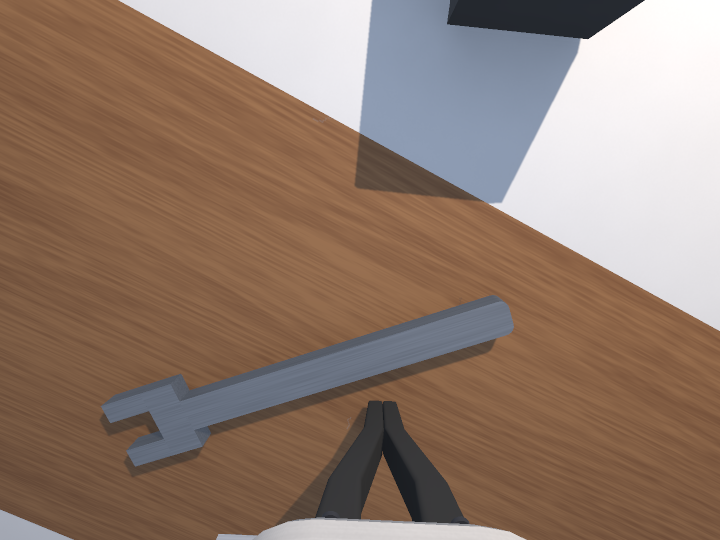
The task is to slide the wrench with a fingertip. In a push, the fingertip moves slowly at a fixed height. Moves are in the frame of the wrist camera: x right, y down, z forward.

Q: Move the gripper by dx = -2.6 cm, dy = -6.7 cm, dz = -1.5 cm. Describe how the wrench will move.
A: It slides, and turns counterclockwise by about 35° (seen from above).

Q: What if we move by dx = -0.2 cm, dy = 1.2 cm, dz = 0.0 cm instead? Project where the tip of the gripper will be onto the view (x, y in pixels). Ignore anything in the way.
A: [376, 440]

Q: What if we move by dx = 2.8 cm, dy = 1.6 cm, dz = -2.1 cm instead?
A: [452, 473]

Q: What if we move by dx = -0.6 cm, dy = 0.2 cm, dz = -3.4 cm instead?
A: [372, 457]
